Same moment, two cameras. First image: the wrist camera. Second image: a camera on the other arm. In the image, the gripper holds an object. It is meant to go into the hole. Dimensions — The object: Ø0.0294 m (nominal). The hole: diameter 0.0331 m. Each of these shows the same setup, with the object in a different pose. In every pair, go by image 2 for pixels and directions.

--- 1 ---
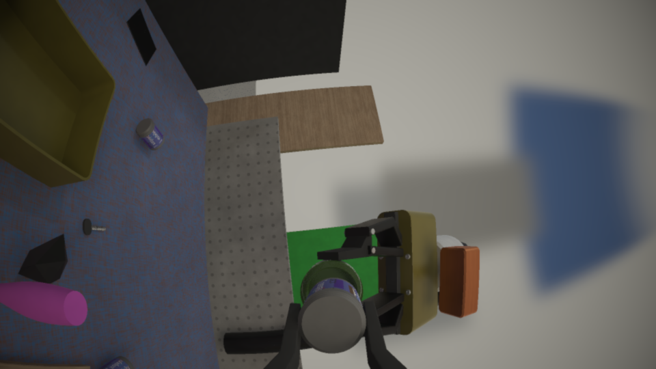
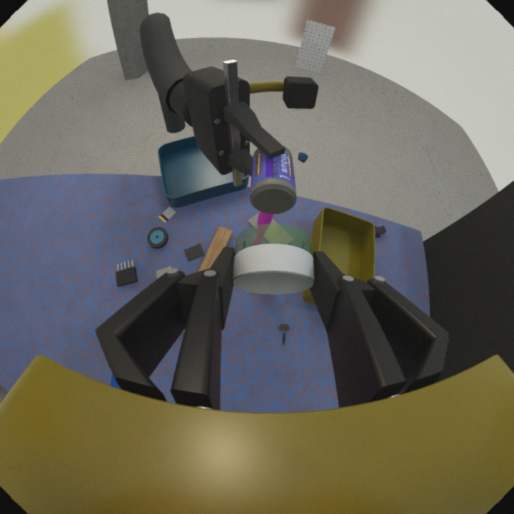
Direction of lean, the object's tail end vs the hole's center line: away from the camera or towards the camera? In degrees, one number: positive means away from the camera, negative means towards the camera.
1
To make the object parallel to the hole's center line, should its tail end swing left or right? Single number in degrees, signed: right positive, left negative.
0
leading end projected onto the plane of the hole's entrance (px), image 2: (273, 242)

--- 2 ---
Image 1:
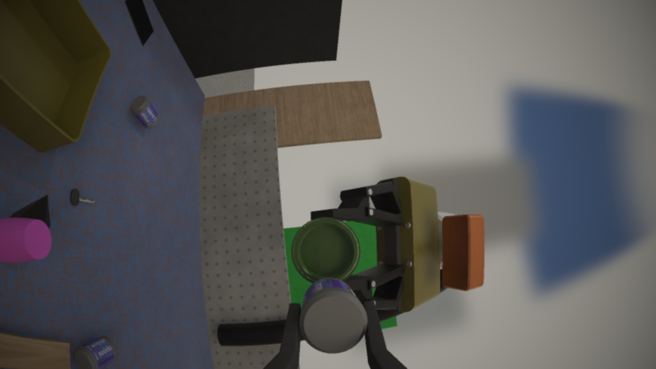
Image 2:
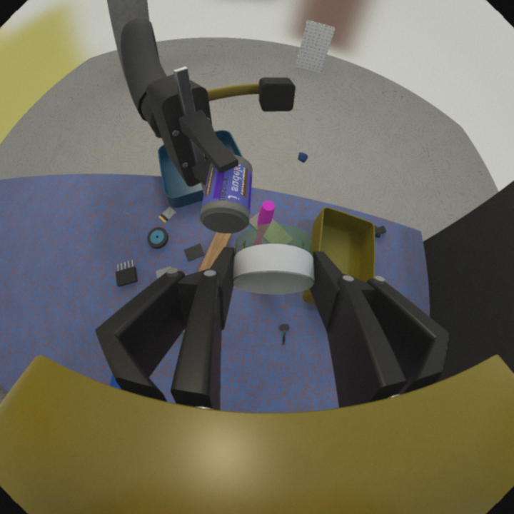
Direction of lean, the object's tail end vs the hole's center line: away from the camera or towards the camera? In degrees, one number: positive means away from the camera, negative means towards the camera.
-3
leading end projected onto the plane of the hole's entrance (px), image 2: (221, 240)

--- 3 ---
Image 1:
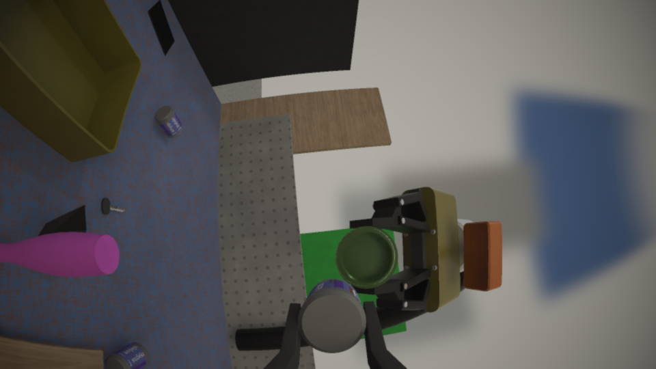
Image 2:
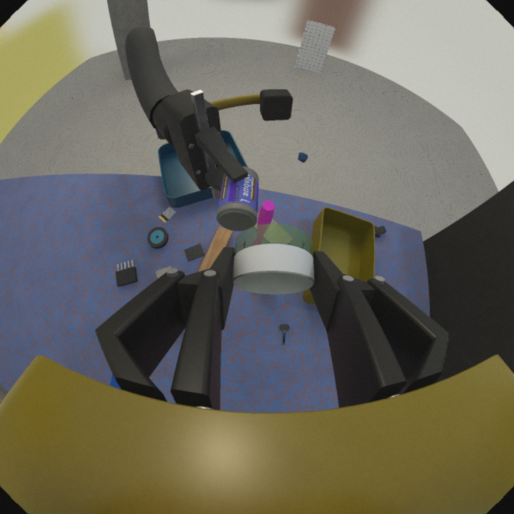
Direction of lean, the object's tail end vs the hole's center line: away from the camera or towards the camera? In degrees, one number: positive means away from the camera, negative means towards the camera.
0
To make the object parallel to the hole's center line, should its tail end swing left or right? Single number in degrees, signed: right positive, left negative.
0
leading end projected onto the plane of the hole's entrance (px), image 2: (233, 257)

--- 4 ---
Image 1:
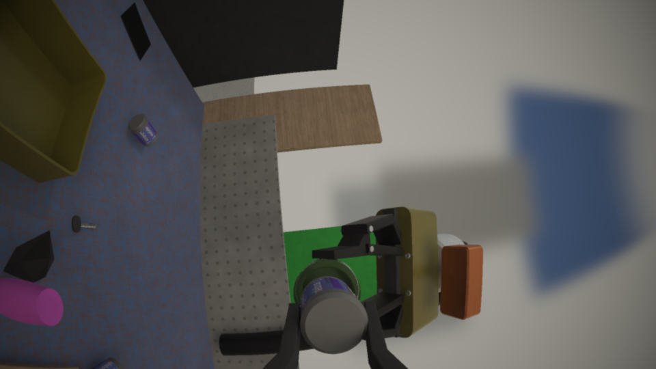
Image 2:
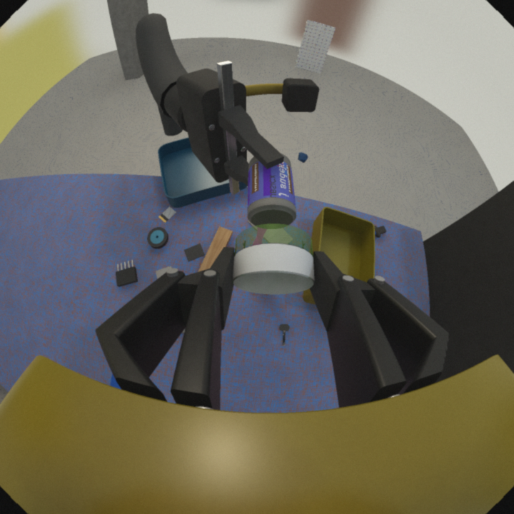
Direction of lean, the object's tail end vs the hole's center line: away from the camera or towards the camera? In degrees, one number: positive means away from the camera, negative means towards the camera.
-6
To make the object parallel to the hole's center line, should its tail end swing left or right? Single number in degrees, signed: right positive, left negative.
2
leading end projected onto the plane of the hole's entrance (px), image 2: (271, 243)
